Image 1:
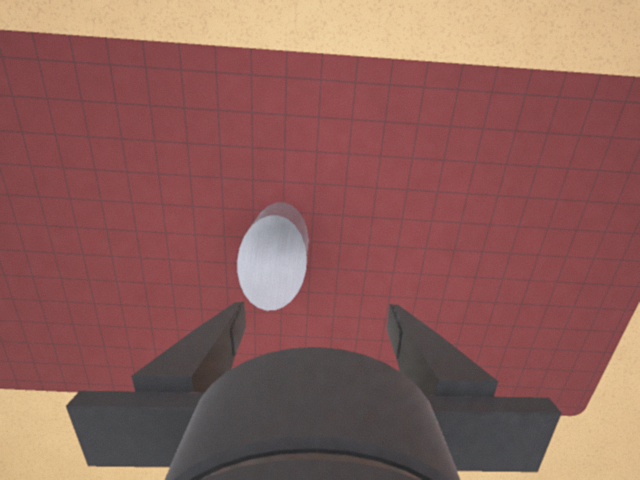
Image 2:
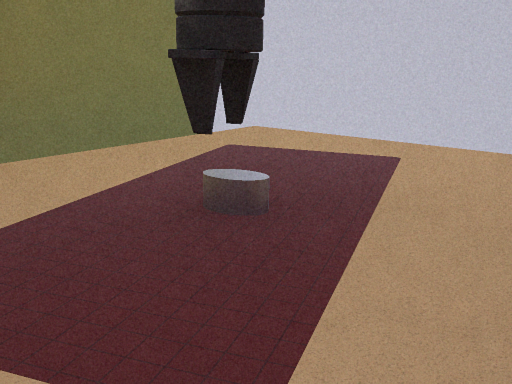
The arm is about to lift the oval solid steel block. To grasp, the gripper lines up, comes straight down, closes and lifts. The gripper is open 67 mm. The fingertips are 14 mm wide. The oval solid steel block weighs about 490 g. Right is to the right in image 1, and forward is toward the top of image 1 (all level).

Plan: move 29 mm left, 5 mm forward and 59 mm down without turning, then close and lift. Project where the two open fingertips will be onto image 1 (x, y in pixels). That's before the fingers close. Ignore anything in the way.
[221, 254] and [324, 256]

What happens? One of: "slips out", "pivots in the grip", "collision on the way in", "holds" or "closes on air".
holds

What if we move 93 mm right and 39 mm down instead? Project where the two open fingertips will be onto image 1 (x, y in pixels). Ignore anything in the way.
[417, 275] and [530, 277]

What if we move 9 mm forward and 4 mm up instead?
[241, 302] and [391, 304]

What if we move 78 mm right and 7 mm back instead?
[409, 326] and [548, 328]

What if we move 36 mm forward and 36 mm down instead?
[254, 218] and [379, 221]

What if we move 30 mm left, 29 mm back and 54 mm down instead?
[223, 304] and [323, 306]

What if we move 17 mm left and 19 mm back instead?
[214, 347] and [349, 349]

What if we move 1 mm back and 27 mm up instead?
[229, 356] and [401, 358]

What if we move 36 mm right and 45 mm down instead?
[322, 271] and [431, 273]
